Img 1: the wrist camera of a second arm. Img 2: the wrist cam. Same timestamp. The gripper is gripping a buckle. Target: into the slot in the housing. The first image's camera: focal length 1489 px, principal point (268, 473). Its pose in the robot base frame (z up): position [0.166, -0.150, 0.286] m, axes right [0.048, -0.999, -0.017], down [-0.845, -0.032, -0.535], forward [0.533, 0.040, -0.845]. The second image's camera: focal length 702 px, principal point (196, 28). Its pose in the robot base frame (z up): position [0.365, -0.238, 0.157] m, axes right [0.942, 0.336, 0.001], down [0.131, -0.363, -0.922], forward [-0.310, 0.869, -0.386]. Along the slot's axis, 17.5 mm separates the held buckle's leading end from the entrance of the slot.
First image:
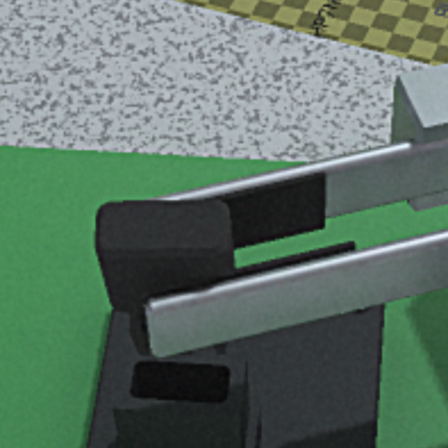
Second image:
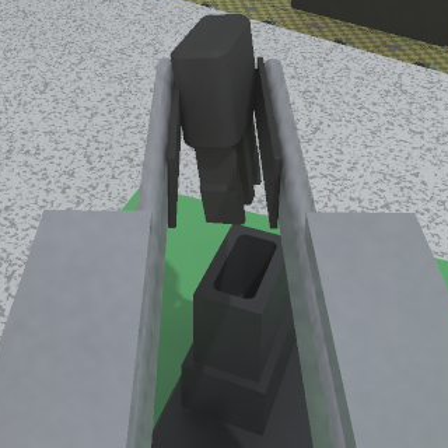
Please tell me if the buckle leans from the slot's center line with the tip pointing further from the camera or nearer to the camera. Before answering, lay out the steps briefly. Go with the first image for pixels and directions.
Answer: If it were straight, the buckle would be seen about 38° from end-on
It's seen about 29° from end-on
Its top leans 38 - 29 = 9° nearer to the camera, so its tip points further from the camera
=> further

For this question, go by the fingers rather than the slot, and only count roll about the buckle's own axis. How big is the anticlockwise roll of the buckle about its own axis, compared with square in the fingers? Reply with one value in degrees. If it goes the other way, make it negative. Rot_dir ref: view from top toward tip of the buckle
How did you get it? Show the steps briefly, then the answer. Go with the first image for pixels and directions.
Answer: Across its tip, its midline runs from (139, 337) to (226, 335)
Square in the fingers, that would run from (141, 348) to (224, 324)
So it's rolled about 17° clockwise
=> -17

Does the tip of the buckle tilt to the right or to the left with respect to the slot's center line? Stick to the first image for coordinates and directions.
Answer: right

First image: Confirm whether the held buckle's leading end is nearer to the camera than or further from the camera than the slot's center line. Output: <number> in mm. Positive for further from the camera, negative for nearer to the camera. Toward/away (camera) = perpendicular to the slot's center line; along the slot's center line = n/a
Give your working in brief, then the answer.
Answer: The first image: tip at (183, 336), slot at (180, 381)
The second image: tip at (234, 200), slot at (246, 264)
Let g be the gap along the axis, d the offset away from the first image's camera, and s the offset to the right in the first image
s ≈ 1.4 mm
In the first image it looks 8.1 mm out along the axis: 0.59 g + 0.81 d = 8.1
In the second image it looks 12.4 mm out along the axis: 0.75 g - 0.06 d - 0.66 s = 12.4
Solving: g = 17.5 mm, d = -2.8 mm
=> -2.8

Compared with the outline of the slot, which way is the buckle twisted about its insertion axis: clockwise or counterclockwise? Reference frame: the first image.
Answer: It's twisted counterclockwise.

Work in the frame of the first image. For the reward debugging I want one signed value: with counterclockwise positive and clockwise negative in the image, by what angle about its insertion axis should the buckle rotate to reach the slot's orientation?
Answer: -5°
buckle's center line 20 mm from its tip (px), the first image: (172, 280)
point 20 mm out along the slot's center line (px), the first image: (173, 317)
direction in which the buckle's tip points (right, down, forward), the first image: [0.04, 0.40, 0.92]
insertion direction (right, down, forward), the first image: [0.02, 0.53, 0.84]
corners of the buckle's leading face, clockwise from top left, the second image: (226, 179), (261, 180), (244, 225), (205, 222)
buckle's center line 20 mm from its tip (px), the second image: (222, 113)
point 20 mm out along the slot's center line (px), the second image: (249, 188)
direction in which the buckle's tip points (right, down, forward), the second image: [0.14, 0.94, 0.32]
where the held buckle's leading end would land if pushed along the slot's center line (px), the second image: (233, 267)
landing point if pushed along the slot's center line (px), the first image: (189, 392)

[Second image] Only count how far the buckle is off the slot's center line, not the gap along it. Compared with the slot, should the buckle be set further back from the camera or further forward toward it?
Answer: Further back

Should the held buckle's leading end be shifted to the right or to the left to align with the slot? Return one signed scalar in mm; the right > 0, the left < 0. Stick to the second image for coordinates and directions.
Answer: 2.8

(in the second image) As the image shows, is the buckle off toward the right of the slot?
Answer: No
